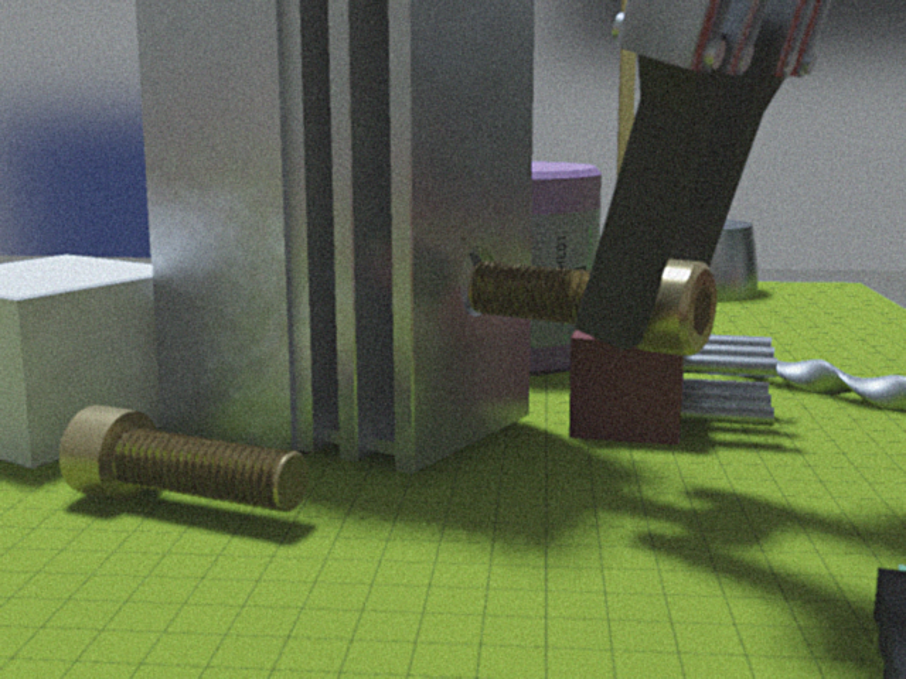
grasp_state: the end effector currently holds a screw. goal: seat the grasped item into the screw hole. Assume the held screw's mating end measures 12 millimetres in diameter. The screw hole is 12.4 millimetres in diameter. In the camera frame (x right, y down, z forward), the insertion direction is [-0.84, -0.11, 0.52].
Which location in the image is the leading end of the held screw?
(480, 287)
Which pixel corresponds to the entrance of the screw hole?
(478, 280)
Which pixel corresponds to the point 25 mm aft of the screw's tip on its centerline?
(583, 297)
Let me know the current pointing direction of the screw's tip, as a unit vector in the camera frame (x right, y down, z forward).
[-0.84, -0.12, 0.54]
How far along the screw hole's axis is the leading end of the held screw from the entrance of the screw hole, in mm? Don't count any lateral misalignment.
5 mm
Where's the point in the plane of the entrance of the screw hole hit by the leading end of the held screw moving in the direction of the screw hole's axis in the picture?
(461, 285)
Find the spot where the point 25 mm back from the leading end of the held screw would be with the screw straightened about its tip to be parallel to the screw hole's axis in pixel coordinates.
(583, 297)
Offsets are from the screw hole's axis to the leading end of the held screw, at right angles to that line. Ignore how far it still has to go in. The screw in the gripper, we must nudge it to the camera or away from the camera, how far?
Away from the camera, 7 mm.
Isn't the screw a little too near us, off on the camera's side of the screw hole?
Yes
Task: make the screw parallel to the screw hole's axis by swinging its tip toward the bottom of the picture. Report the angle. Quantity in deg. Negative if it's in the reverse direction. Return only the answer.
0
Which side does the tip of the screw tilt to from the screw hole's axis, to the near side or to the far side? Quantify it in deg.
far side, 1°
